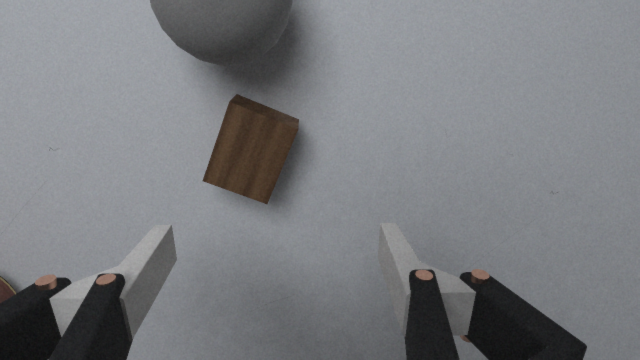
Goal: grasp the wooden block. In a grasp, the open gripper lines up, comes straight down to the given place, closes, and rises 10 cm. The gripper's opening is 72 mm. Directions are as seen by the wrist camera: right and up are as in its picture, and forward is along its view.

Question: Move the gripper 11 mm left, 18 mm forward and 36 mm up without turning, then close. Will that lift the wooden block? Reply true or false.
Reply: false

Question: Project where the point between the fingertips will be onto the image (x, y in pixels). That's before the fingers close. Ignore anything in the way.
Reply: [254, 145]

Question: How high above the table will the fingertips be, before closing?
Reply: 23 mm

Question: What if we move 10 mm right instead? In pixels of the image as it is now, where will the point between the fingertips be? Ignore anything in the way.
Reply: [307, 241]

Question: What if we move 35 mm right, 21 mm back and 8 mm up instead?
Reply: [388, 225]

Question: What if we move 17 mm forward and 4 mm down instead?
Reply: [282, 245]
